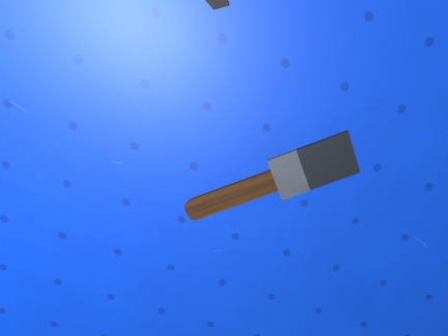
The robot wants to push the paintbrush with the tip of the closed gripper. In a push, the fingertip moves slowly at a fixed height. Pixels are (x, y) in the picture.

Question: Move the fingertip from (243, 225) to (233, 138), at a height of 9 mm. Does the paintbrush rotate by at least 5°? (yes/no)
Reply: yes
